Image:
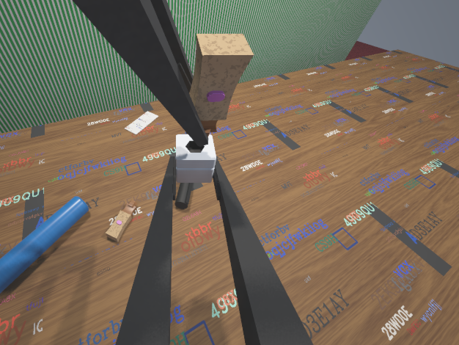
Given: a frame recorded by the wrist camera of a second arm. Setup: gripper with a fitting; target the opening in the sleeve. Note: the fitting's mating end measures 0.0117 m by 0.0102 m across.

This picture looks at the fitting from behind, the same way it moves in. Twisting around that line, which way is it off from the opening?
Counterclockwise.
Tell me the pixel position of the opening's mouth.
[195, 146]
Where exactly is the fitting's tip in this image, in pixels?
[199, 134]
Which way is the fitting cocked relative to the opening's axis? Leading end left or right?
Left
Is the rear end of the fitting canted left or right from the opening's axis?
Right
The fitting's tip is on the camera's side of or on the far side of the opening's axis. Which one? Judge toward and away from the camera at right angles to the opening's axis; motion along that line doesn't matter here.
Camera's side
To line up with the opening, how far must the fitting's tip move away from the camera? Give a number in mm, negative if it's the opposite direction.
4.0
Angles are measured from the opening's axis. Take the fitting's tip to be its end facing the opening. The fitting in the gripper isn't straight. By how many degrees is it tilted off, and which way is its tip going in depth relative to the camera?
13°, tip away from the camera
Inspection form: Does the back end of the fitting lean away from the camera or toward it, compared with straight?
The back end leans 13° toward the camera.
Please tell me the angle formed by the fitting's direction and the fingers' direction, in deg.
34
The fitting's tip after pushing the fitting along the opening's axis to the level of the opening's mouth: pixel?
[197, 151]
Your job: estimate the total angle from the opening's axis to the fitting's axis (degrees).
14
